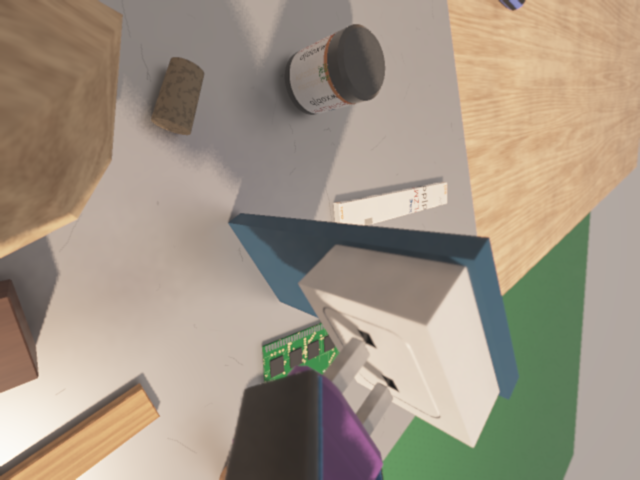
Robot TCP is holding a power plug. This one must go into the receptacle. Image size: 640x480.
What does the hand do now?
It's lined up and straight, so push it straight in.
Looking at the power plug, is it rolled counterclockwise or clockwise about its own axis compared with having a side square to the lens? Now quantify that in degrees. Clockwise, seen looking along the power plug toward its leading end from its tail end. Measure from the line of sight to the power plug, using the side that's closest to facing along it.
counterclockwise, 35°
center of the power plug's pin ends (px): [374, 368]
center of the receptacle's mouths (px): [379, 362]
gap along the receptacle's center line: 2.4 mm
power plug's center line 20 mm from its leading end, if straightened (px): [333, 426]
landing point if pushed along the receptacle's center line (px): [379, 362]
